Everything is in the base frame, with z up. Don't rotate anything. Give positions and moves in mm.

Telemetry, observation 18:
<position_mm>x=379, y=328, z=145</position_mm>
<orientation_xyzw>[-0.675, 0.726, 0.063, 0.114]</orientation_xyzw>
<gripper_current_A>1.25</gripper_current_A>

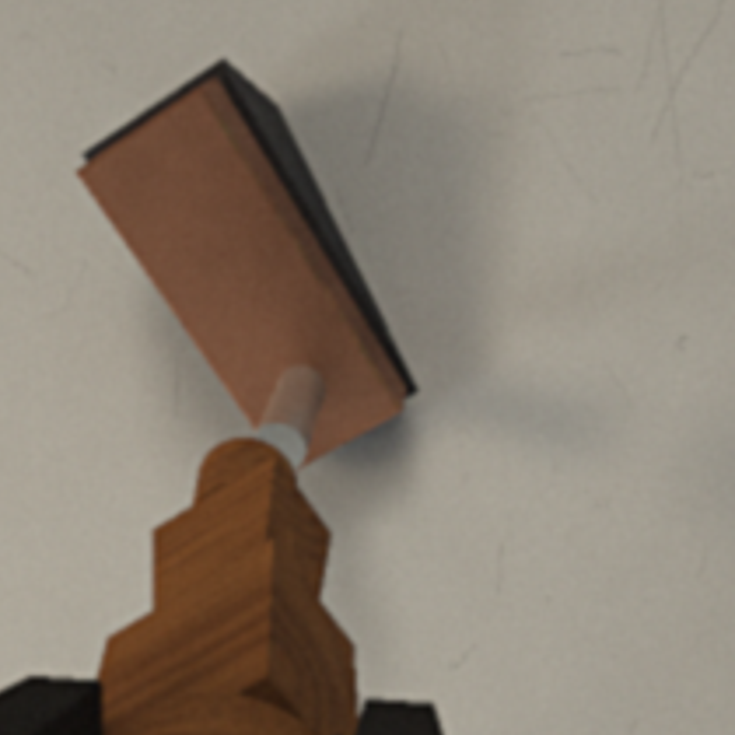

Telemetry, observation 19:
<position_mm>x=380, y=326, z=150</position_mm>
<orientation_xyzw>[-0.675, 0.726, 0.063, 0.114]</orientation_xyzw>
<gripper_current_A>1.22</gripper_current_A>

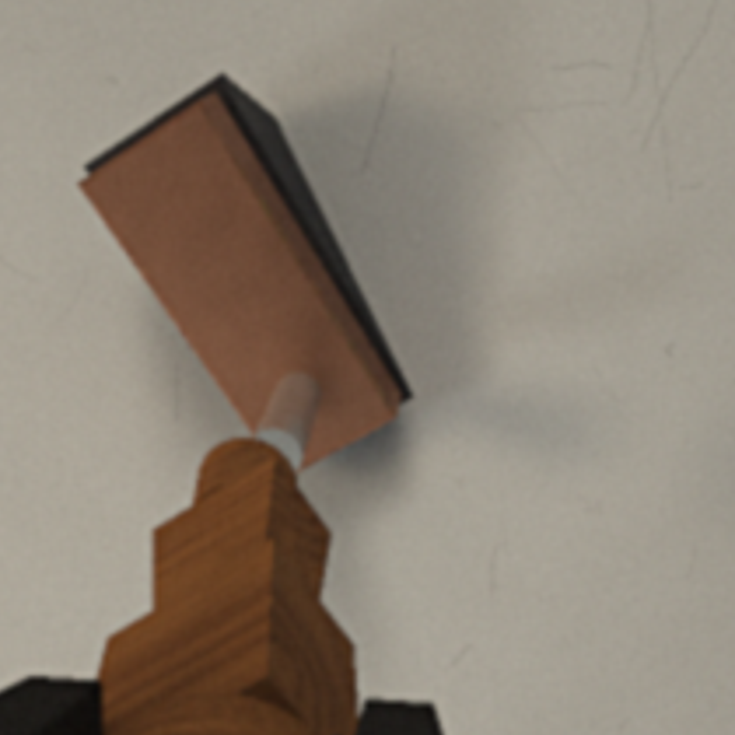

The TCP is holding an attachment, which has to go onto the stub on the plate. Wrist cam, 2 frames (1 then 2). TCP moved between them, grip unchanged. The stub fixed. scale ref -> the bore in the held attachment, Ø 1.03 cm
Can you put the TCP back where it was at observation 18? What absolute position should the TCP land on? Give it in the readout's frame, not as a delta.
x=379, y=328, z=145
